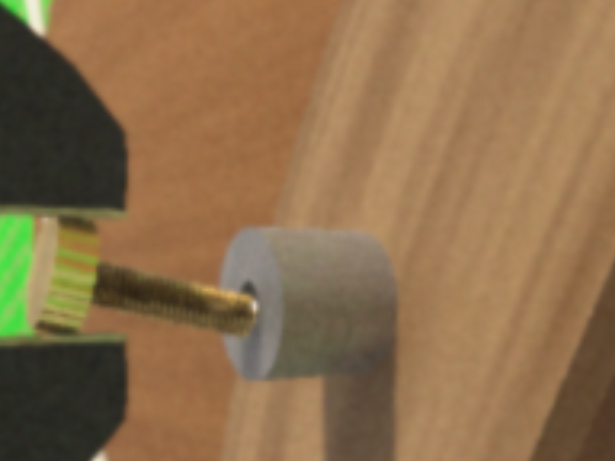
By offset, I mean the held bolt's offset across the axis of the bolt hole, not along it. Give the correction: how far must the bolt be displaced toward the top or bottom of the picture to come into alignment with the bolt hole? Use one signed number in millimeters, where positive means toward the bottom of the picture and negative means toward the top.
-1.5 mm
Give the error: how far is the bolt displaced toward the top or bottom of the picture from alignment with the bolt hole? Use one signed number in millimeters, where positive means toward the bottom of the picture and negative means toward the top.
+1.5 mm
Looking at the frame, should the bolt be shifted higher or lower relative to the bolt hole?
Higher
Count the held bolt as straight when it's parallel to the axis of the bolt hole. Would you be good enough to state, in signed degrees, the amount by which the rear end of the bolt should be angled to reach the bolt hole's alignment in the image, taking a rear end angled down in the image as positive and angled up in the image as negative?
+12°
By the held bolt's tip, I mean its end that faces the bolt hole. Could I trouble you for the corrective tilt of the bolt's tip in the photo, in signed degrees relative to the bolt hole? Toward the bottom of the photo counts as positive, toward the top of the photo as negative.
-12°
